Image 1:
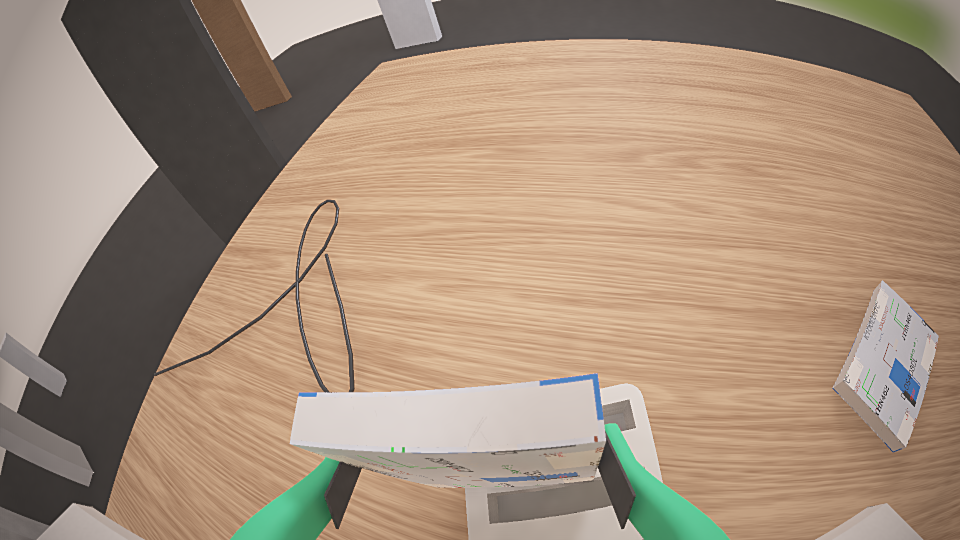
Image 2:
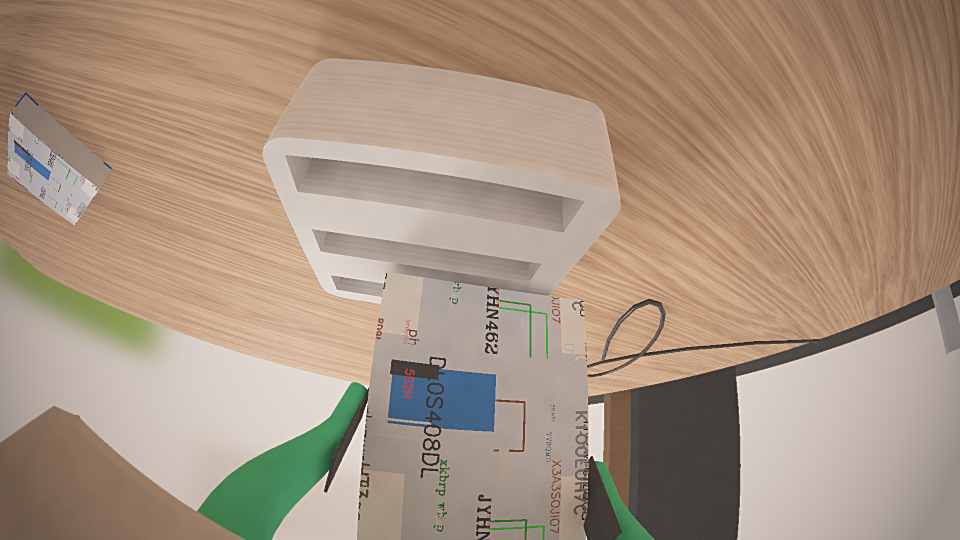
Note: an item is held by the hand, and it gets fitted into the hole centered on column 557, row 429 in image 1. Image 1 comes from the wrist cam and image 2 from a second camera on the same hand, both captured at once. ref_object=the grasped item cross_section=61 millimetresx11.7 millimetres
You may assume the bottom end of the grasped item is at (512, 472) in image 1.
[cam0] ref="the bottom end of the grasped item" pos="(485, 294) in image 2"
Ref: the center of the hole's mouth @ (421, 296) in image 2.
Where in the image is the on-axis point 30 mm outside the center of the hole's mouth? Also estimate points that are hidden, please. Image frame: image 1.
(554, 410)

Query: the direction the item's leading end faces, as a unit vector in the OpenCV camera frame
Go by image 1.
[0.26, 0.58, 0.77]

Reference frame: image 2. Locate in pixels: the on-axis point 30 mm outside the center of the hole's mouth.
(408, 383)

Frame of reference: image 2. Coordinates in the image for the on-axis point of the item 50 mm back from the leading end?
(478, 464)

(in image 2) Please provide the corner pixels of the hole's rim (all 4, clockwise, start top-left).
(330, 275), (514, 302), (505, 314), (336, 289)

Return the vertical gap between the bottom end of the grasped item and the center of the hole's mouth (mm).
2.5 mm

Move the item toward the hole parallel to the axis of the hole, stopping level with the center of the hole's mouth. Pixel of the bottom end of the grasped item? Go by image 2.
(486, 287)

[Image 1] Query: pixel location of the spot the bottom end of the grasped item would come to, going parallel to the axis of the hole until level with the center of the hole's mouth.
(513, 472)

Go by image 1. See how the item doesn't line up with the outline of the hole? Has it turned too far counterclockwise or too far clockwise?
clockwise

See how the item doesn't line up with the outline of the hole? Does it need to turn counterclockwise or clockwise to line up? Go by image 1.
counterclockwise

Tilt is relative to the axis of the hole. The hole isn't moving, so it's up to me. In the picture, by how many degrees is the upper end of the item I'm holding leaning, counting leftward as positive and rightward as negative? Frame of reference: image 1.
2.0°

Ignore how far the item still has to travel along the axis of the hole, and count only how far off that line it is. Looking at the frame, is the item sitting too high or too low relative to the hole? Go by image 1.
Too low

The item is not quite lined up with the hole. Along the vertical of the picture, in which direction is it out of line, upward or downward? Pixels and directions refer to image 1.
Downward

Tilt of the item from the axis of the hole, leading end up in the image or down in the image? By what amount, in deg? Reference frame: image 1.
Up, 0.1°

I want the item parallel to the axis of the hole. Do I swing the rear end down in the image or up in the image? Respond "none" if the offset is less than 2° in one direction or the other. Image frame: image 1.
none

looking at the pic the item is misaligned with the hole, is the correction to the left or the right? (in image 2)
to the left

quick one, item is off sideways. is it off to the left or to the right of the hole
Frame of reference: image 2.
to the right
